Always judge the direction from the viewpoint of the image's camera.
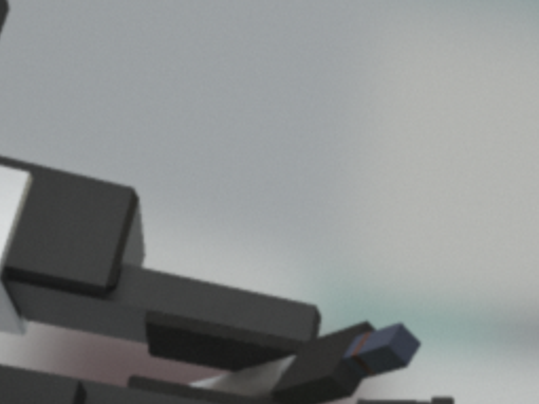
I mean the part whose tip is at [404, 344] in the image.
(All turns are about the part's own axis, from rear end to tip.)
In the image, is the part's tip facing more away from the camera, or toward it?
Toward

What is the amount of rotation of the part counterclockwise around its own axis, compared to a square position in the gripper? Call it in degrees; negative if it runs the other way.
-24
